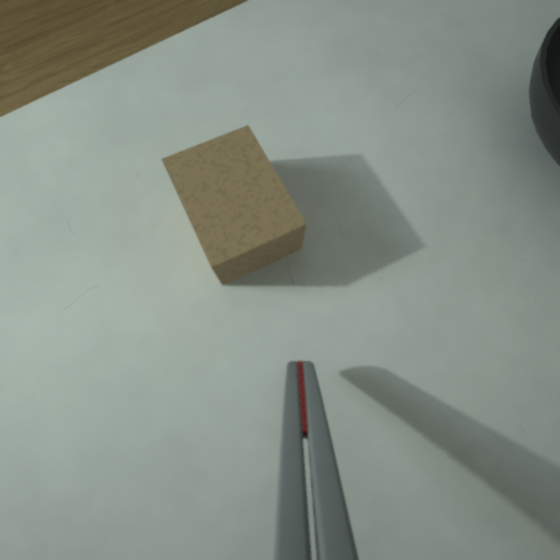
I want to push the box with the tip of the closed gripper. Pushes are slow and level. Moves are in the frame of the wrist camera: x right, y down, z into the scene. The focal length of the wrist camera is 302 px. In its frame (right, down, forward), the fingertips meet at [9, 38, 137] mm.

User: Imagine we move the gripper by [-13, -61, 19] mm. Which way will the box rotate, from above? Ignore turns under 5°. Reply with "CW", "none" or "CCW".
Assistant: CCW

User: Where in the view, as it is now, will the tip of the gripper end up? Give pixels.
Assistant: [272, 236]

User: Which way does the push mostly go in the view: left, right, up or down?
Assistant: up
